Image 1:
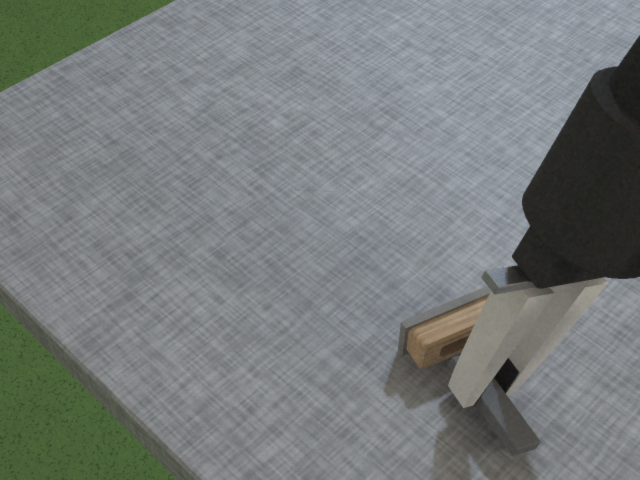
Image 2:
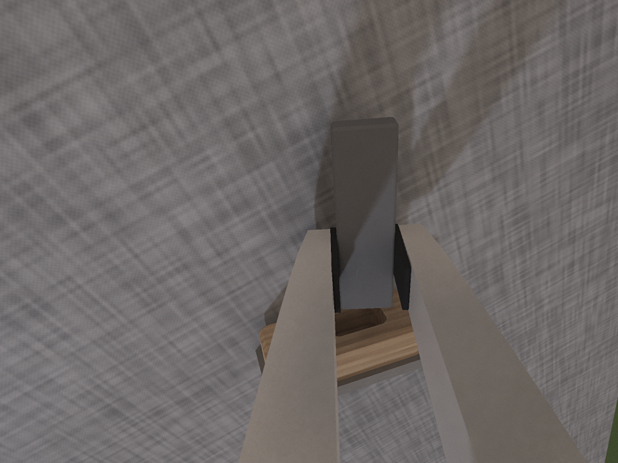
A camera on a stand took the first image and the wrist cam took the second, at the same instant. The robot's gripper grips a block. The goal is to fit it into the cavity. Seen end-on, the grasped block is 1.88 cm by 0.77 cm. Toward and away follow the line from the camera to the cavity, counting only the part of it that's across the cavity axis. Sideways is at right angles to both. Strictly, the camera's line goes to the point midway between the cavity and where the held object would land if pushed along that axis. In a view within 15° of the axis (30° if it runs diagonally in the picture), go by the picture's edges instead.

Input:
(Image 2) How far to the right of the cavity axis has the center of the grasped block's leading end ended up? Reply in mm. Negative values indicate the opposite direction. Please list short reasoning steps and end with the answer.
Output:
Leading end at (365, 302), cavity at (356, 319)
Gap along the axis ≈ 10.0 mm
Pushed straight in, it lands at (365, 321)
Its miss has a component of 9.6 px to the right
Scale that way ≈ 2.6 px/mm
Offset = 9.6 / 2.6 = 3.7 mm
So: 3.7

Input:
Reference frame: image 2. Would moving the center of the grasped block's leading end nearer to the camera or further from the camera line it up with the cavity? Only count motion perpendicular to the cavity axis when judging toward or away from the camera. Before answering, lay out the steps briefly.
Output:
Image 2: leading end at (365, 302), cavity at (356, 319)
Image 1: leading end at (461, 357), cavity at (456, 346)
Let g be the gap along the axis, d the offset away from image 2's camera, and s the offset to the right in image 2
s ≈ 3.7 mm
In image 2 it looks 6.1 mm out along the axis: 0.69 g + 0.73 d - 0.01 s = 6.1
In image 1 it looks -1.6 mm across the axis (right is positive): -0.77 d - 0.64 s = -1.6
Solving: g = 9.9 mm, d = -1.0 mm
So: further

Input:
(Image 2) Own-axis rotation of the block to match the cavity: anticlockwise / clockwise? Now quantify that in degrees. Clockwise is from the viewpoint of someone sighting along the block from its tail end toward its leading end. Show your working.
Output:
Across its leading end, its midline runs from (342, 303) to (389, 301)
Matched to the cavity, that would run from (344, 309) to (386, 296)
So it's rolled about 19° clockwise
So: 19° anticlockwise

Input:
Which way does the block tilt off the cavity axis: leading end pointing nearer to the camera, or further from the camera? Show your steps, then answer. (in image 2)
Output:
Leading end at (365, 302)
50 mm back along its center line: (364, 180)
If it were straight, that would be at (366, 182)
The difference has a component of 2.3 px further from the camera
At about 1.5 px/mm, that's 2.3 / 1.5 = 1.5 mm
Its tail end leans asin(1.5 / 50) = 2° that way, so its leading end points nearer to the camera
So: nearer
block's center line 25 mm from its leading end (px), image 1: (484, 390)
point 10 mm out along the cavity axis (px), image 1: (464, 358)
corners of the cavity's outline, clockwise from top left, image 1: (441, 347), (472, 333), (470, 344), (439, 358)
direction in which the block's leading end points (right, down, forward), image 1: [-0.45, -0.68, 0.58]
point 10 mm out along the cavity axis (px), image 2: (355, 300)
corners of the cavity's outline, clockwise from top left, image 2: (323, 317), (376, 302), (389, 321), (334, 338)
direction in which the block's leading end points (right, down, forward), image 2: [0.09, 0.85, 0.53]
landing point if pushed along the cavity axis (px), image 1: (452, 345)
